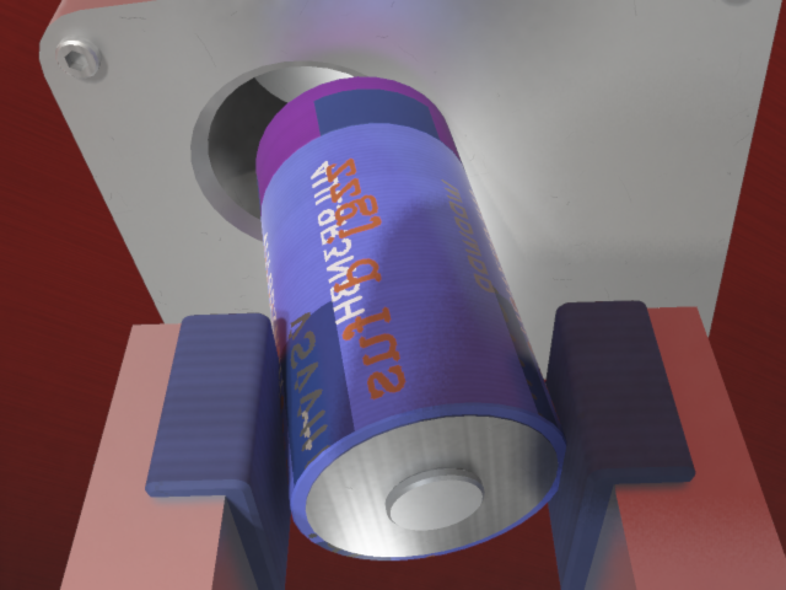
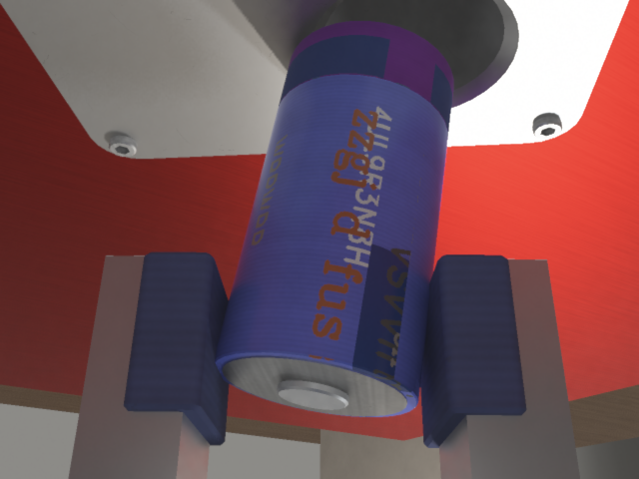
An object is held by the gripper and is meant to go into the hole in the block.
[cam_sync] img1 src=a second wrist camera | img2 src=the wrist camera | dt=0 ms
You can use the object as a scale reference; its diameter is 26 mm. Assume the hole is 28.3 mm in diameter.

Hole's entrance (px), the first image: (310, 166)
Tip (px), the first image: (355, 162)
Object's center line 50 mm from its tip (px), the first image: (433, 493)
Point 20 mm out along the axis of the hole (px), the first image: (300, 268)
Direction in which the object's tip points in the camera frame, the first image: [-0.17, -0.71, 0.68]
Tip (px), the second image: (370, 80)
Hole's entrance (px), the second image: (412, 53)
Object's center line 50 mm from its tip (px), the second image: (313, 389)
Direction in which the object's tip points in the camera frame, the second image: [0.18, -0.88, 0.45]
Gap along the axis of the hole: 3.1 mm
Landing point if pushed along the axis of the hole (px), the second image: (370, 65)
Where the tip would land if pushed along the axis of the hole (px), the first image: (356, 147)

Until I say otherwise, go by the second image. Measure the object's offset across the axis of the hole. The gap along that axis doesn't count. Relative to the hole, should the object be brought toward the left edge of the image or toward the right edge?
It should be brought toward the right edge.

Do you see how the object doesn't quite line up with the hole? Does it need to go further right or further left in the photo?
It needs to go further right.

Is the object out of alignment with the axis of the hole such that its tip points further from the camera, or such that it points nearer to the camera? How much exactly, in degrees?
Further, 2°

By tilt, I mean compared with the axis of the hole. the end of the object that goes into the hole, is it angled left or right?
right

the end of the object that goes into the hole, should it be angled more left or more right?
left

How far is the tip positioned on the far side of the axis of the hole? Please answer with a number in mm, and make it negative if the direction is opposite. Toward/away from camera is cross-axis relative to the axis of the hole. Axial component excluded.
2.0

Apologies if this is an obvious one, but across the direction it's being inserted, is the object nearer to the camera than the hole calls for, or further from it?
further

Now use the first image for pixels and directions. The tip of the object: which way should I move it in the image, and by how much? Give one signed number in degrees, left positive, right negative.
-9°
